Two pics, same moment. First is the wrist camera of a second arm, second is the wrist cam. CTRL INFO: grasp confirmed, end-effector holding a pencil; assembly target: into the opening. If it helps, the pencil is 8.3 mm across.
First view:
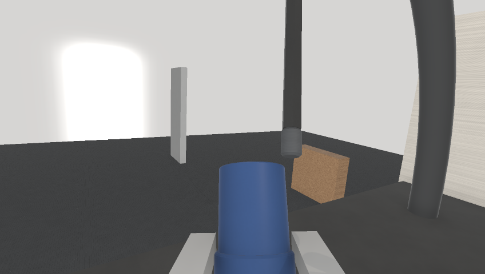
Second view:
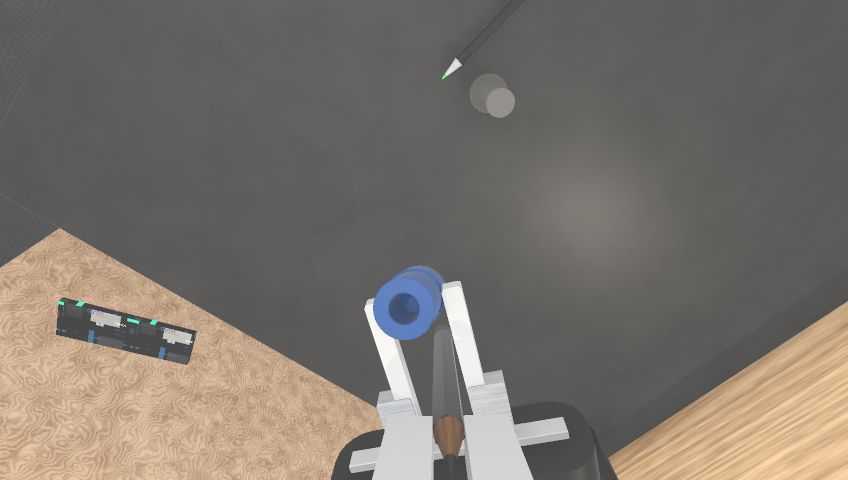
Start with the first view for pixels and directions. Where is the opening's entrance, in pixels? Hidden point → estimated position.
(251,168)
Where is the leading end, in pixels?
(291,156)
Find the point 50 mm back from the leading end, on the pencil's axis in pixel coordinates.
(292,49)
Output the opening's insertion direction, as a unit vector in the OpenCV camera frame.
[0.02, 0.95, -0.31]
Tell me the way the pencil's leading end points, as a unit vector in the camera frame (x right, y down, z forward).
[-0.07, 0.96, -0.28]
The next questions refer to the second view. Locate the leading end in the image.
(442,333)
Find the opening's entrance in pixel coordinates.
(403,309)
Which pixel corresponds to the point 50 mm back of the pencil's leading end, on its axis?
(444,367)
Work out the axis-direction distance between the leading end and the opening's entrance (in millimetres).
1.6 mm
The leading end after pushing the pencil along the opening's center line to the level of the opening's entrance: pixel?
(443,332)
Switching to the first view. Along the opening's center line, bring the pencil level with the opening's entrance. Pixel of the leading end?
(291,160)
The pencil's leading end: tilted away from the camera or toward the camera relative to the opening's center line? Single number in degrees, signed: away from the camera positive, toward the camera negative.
1
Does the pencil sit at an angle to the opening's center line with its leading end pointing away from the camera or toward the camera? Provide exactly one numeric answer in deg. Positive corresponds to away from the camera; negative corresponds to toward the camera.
1
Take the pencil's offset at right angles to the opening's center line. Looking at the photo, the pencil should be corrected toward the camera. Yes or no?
No
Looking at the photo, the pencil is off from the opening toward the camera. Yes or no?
Yes
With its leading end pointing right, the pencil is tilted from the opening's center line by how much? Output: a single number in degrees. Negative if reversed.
-5
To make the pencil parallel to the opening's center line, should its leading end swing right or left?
right
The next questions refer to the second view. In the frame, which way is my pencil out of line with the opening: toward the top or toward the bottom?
bottom
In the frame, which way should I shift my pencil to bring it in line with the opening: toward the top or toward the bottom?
top
